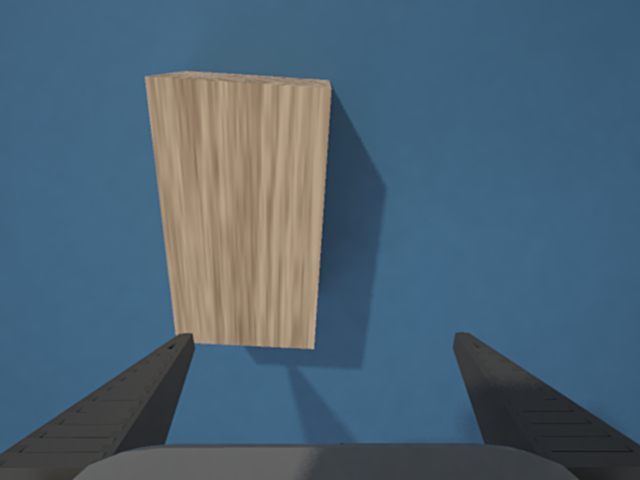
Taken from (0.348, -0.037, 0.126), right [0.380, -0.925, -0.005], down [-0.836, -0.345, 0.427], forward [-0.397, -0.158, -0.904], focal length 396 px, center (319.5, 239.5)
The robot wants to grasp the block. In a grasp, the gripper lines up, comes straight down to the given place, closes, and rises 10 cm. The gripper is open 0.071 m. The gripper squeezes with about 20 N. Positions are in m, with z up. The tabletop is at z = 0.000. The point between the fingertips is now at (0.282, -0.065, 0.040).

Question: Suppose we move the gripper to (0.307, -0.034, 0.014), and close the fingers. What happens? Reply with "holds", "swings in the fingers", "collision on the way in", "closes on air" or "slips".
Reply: holds

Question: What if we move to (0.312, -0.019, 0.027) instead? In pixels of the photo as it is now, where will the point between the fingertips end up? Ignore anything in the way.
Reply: (200, 164)

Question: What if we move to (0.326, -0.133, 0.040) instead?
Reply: (635, 293)

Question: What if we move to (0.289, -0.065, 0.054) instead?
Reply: (334, 358)

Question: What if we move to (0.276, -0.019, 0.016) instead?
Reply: (180, 260)

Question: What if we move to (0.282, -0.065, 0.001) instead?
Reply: (323, 270)

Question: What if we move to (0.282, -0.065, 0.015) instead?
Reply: (323, 292)
